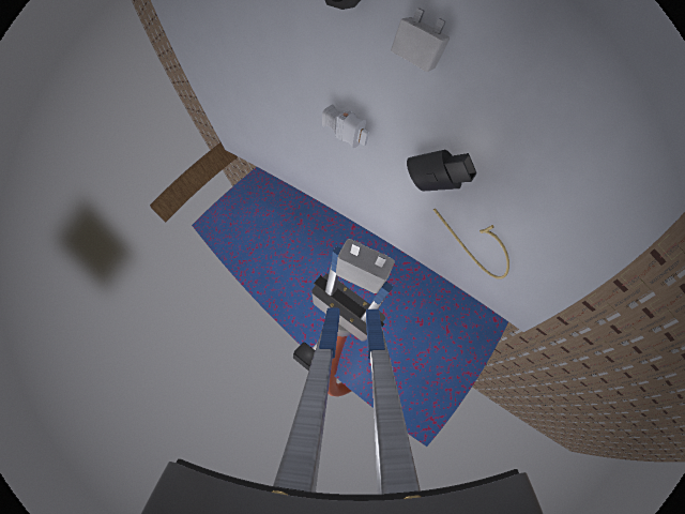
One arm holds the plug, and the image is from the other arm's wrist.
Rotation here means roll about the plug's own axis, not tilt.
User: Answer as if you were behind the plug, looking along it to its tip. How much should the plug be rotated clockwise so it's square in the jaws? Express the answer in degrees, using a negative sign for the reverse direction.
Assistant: -12

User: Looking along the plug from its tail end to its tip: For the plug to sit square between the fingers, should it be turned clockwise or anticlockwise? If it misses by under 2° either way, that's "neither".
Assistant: Anticlockwise
